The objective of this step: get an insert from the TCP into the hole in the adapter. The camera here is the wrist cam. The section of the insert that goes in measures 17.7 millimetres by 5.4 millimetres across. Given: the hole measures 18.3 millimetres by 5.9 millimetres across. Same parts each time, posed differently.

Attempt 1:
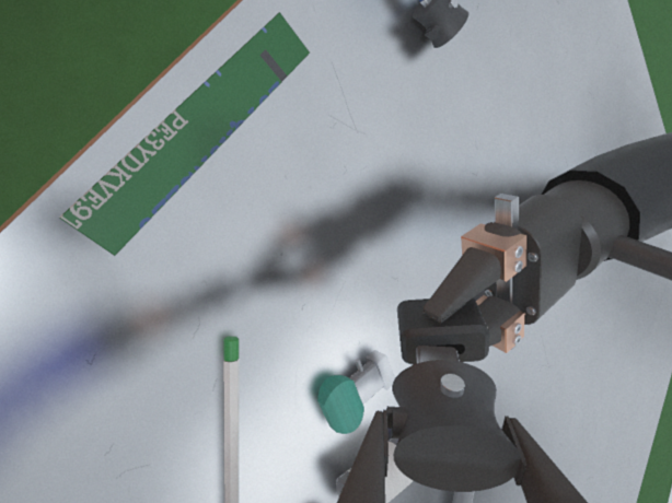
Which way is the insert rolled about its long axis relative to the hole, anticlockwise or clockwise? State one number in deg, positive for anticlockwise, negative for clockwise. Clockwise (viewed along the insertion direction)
-7.4
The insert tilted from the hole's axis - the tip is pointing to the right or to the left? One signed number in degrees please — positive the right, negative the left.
1.4
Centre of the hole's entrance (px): (443, 350)

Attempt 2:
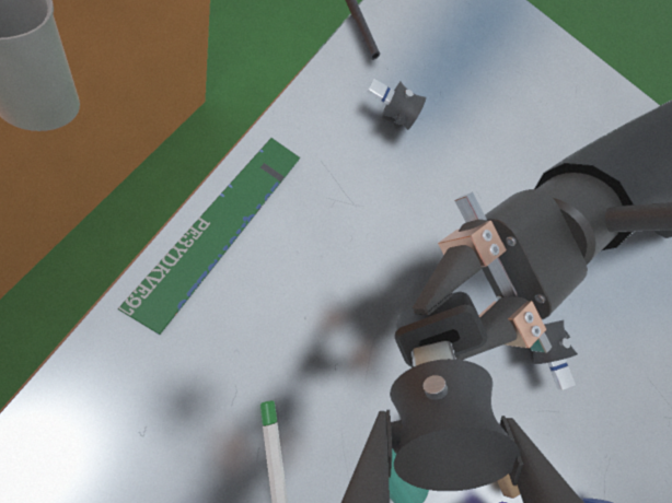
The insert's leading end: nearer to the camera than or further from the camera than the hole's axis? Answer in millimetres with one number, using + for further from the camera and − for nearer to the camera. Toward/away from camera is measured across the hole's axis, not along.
2.5
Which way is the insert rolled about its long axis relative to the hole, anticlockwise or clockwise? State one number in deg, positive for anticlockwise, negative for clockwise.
-6.0
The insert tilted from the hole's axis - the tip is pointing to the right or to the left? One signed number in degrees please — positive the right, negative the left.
-4.4
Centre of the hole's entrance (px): (439, 340)
